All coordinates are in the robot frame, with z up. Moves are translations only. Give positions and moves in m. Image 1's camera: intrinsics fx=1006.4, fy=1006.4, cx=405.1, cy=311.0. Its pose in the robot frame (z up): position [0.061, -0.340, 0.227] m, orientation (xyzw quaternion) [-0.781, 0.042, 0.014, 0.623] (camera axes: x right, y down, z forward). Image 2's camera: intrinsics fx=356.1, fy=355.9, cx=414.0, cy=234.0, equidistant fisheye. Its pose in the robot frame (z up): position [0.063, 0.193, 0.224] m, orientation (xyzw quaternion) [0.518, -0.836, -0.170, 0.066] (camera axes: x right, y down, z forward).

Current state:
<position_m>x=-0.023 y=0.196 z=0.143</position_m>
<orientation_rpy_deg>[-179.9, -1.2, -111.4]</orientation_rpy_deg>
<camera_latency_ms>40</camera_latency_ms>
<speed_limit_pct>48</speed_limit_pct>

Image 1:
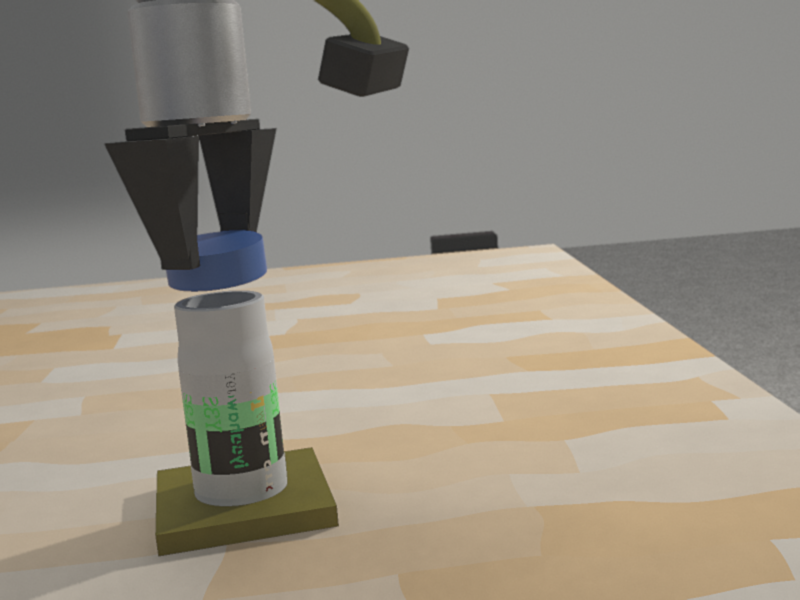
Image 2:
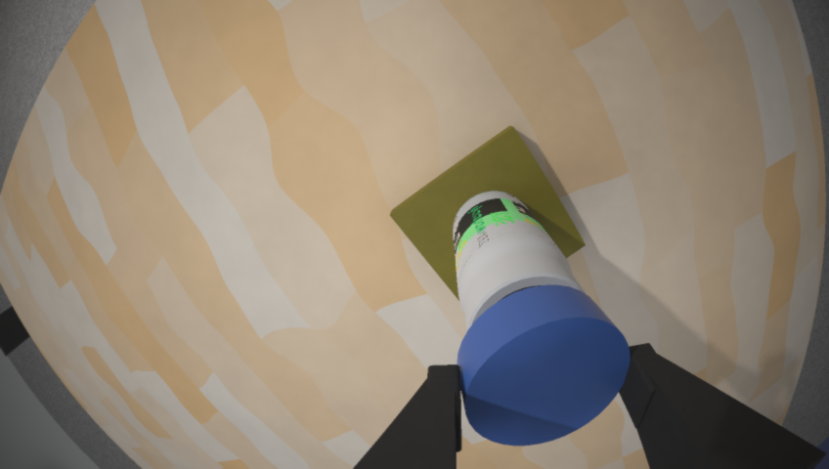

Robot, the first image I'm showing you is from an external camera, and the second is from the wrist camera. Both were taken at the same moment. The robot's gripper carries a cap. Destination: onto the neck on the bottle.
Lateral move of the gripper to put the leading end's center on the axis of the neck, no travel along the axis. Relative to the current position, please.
x=-0.001 y=-0.002 z=0.000
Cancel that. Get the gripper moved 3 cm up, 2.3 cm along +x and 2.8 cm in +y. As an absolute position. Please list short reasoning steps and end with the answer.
Now at x=-0.023 y=0.196 z=0.143
Move by x=0.023 y=0.028 z=0.030
x: -0.023 + 0.023 = 0.000
y: 0.196 + 0.028 = 0.224
z: 0.143 + 0.030 = 0.173
=> x=0.000 y=0.224 z=0.173
